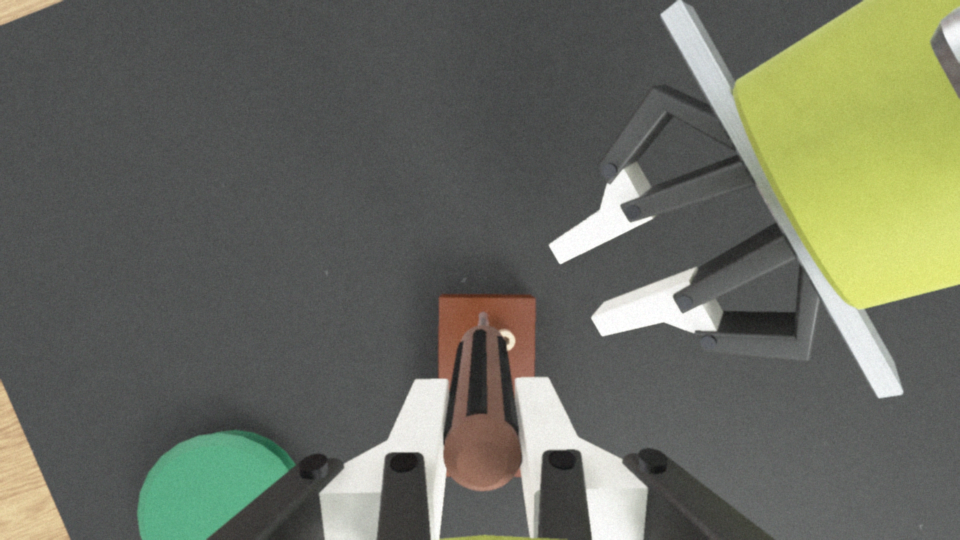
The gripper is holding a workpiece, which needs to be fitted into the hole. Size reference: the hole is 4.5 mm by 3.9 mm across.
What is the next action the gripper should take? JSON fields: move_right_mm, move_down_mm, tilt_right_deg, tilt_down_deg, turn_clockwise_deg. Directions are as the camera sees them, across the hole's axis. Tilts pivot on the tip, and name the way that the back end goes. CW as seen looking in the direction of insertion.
{"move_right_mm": 9.5, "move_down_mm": 11.2, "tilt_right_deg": 1, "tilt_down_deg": -8, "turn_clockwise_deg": 1}
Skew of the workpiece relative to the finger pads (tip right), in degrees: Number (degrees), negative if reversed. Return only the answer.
1
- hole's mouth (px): (505, 341)
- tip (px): (483, 315)
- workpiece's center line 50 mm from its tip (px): (483, 358)
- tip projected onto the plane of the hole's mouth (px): (483, 315)
